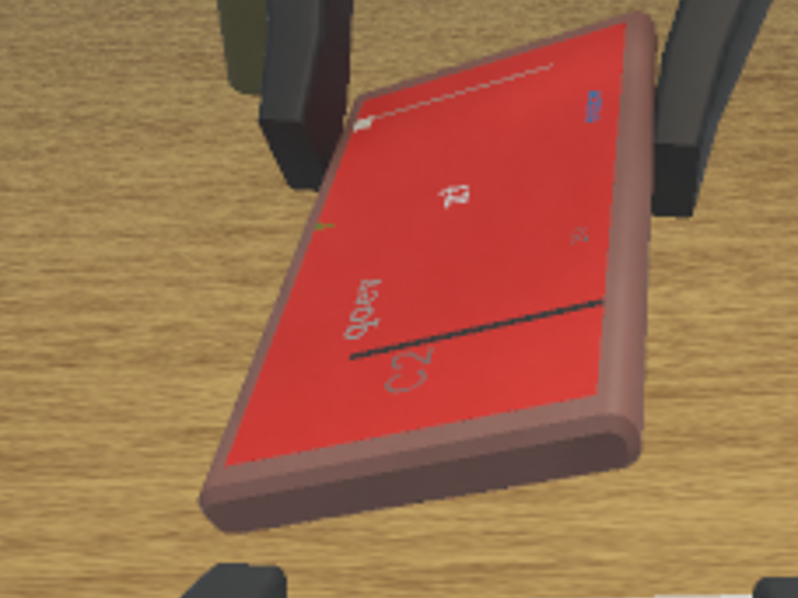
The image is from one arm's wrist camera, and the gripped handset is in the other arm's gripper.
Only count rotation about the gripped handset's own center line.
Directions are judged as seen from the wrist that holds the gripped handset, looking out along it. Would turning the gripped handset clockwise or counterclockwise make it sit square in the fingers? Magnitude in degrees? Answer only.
counterclockwise, 16.7 degrees
